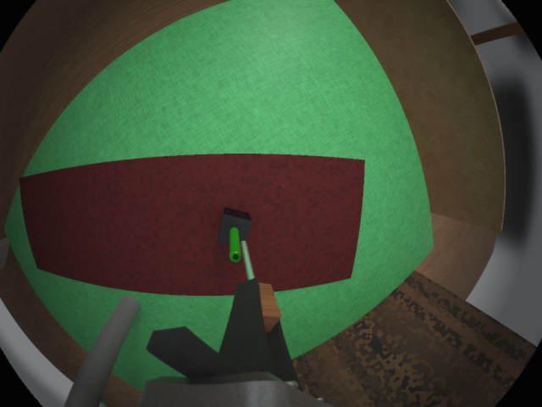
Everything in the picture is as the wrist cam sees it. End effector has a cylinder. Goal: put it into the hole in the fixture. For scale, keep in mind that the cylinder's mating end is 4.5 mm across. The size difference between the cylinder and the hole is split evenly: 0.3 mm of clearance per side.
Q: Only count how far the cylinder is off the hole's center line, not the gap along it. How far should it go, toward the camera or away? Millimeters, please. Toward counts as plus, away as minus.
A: -14 mm
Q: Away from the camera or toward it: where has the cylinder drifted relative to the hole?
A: Toward it
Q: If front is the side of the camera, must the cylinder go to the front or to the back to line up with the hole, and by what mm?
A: To the back, 14 mm.
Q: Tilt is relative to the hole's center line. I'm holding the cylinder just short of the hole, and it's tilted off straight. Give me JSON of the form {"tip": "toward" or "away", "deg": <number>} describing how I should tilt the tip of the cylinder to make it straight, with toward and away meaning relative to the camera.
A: {"tip": "away", "deg": 11}
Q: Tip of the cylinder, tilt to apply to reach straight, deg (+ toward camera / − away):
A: -11°
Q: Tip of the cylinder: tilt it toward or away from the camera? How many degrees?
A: Away, 11°
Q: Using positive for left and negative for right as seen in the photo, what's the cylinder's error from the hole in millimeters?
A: -7 mm
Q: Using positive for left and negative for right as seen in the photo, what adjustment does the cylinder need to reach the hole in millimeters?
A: +7 mm
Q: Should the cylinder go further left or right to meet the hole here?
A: left
